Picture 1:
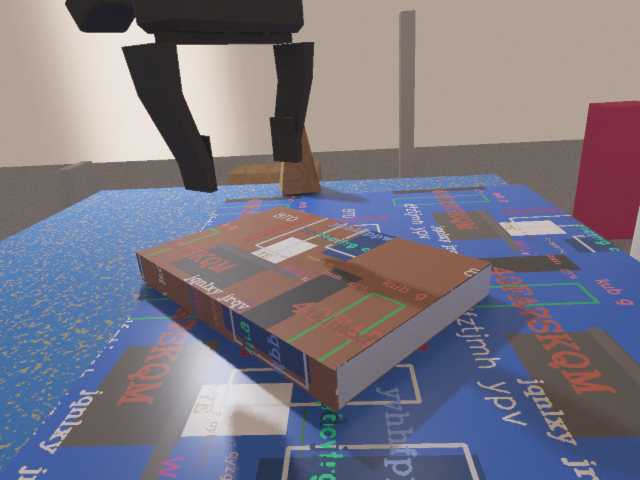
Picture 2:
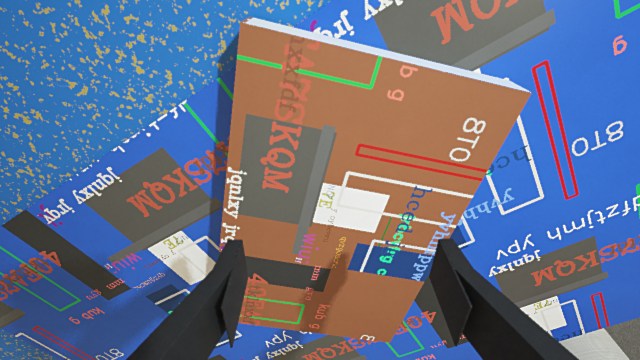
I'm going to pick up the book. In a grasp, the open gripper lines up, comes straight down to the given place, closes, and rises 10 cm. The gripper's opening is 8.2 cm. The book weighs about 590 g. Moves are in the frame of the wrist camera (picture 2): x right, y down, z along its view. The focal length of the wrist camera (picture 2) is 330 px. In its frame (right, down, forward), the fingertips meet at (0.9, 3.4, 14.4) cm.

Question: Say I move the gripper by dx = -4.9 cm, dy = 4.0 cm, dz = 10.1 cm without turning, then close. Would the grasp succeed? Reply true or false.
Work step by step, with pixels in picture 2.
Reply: Open fingertips: (209, 280) and (320, 279)
Their height above the table: 1.6 cm
Way in: a finger hits the book at (321, 277).
Answer: false

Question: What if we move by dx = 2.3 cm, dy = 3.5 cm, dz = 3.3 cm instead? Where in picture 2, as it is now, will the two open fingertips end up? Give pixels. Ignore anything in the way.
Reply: (303, 308) and (455, 307)

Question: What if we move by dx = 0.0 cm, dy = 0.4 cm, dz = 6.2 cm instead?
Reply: (268, 242) and (399, 241)
